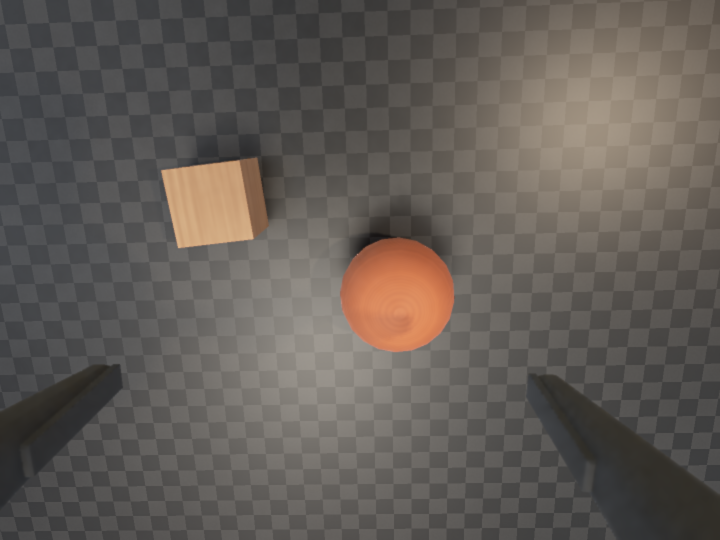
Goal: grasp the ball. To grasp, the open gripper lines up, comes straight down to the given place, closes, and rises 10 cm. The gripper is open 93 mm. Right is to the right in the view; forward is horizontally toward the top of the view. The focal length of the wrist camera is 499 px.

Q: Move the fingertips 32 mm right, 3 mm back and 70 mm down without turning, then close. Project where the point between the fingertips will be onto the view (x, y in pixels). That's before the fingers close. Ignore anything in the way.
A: [428, 299]

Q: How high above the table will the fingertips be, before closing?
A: 26 mm

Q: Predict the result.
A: It's held firmly, and lifts cleanly.

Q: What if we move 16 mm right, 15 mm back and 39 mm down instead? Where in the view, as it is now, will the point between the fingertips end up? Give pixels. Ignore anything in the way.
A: [386, 365]

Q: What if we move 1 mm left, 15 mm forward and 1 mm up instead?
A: [318, 319]

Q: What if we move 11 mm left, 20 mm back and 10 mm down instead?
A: [286, 431]

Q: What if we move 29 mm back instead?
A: [325, 486]
